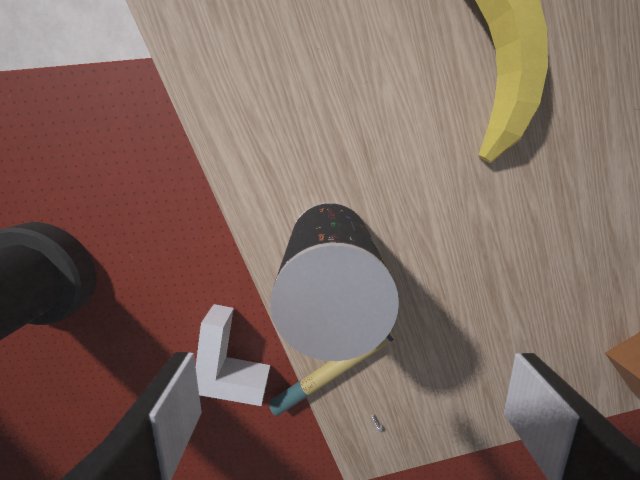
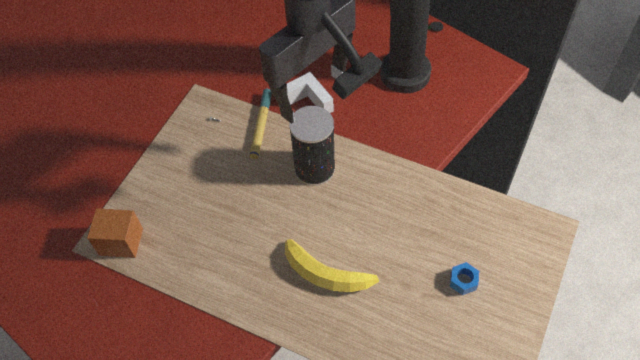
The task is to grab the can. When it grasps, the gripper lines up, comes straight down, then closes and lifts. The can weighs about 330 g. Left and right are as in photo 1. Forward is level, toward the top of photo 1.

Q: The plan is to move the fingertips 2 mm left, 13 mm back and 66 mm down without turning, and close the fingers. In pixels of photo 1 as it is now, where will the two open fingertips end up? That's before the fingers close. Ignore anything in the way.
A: [244, 312] and [428, 312]

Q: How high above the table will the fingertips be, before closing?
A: 125 mm

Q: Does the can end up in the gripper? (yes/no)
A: no
